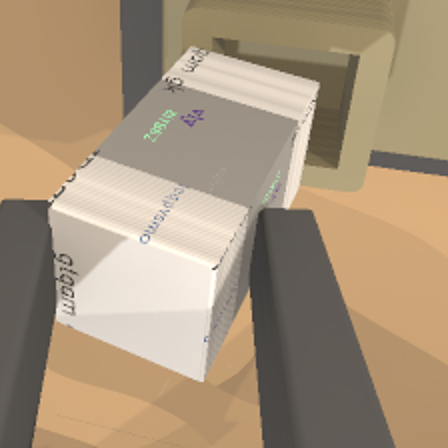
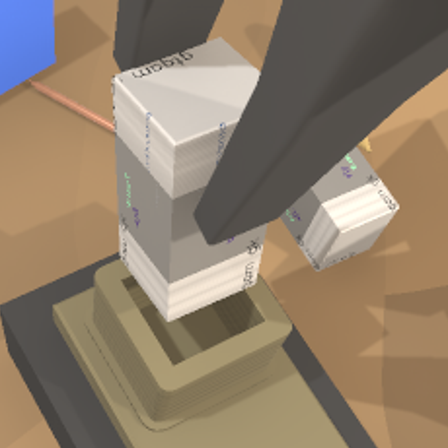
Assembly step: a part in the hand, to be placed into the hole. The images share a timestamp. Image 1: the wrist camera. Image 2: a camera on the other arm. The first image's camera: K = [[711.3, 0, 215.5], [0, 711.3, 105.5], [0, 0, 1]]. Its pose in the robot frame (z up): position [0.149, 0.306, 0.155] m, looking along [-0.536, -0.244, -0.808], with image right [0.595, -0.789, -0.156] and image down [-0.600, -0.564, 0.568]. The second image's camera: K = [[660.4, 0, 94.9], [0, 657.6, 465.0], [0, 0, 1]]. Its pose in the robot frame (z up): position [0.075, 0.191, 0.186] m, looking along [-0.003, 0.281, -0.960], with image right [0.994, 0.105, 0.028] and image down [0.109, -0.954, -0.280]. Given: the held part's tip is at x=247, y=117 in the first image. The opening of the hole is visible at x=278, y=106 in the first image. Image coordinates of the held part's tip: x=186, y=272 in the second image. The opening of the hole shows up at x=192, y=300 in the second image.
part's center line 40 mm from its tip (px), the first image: x=129, y=293
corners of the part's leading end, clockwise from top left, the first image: x=194, y=48, x=317, y=82, x=297, y=183, x=187, y=147
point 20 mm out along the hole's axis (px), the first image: x=266, y=185
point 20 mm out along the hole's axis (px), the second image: x=210, y=246
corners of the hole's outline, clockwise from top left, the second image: x=120, y=280, x=211, y=239, x=265, y=321, x=173, y=365
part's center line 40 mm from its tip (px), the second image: x=199, y=90
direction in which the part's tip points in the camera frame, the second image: [0.07, 0.48, 0.87]
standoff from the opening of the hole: 4.5 mm
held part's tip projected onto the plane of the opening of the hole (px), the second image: x=183, y=283
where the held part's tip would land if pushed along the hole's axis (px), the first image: x=250, y=101

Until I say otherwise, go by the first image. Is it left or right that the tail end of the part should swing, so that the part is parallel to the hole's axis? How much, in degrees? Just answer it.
right, 13.7°

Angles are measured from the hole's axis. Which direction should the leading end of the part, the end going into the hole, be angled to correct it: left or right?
left

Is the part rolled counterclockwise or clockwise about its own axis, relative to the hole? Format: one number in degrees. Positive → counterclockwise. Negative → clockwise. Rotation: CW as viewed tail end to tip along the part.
-1.5

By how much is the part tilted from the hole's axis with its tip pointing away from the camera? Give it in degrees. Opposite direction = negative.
+0.2
